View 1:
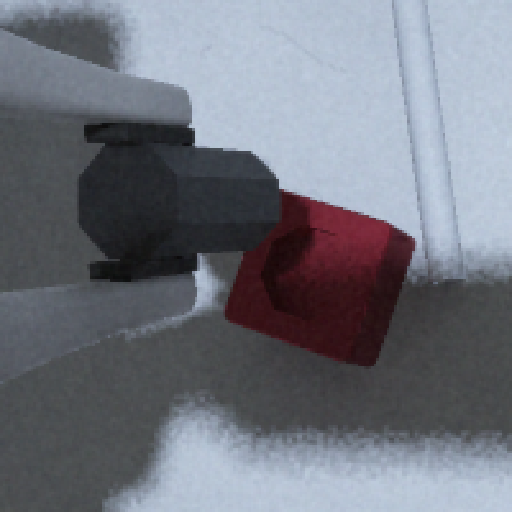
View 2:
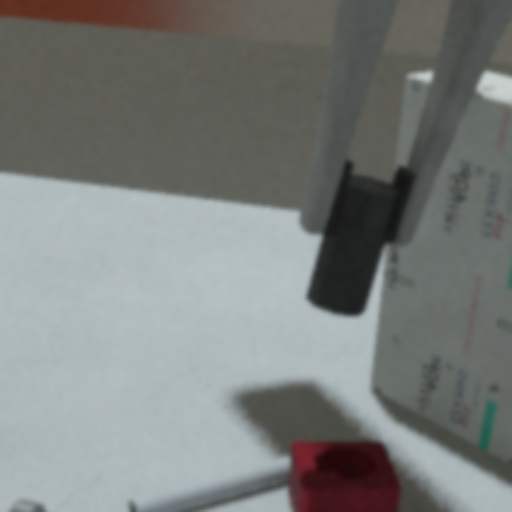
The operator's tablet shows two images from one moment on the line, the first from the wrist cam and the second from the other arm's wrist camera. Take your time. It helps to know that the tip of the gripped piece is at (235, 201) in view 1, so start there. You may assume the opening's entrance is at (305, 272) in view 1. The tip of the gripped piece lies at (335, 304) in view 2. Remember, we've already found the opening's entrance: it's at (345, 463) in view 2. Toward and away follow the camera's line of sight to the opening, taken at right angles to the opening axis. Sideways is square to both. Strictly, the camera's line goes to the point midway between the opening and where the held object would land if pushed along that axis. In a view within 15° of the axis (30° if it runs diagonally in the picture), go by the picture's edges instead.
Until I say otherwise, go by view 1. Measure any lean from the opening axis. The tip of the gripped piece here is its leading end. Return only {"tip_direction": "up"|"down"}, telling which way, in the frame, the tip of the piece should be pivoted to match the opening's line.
{"tip_direction": "down"}

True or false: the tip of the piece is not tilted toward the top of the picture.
False

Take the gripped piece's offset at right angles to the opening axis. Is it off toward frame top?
Yes

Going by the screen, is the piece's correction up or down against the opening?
The correction is down on the screen.

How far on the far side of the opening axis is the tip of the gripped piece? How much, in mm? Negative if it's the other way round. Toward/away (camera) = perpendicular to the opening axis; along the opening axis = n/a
-2.7

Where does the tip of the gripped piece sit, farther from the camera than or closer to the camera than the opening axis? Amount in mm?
closer, 2.7 mm
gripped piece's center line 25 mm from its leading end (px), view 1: (136, 201)
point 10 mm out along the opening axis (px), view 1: (282, 263)
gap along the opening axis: 39.0 mm
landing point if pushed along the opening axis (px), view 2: (321, 457)
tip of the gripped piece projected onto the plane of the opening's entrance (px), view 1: (333, 246)

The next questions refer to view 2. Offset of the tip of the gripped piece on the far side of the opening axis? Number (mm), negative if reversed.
1.9
